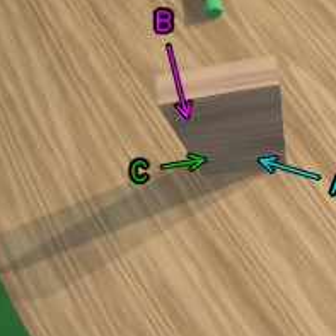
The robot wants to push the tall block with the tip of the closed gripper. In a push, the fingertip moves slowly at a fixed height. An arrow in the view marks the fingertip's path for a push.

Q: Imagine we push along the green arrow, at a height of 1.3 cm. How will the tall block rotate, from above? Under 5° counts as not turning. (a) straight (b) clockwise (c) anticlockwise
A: a

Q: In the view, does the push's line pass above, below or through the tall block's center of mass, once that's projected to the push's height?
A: Through it

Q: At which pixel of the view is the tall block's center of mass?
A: (232, 127)

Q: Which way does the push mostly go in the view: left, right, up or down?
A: right

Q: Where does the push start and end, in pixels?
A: From (162, 166) to (203, 159)
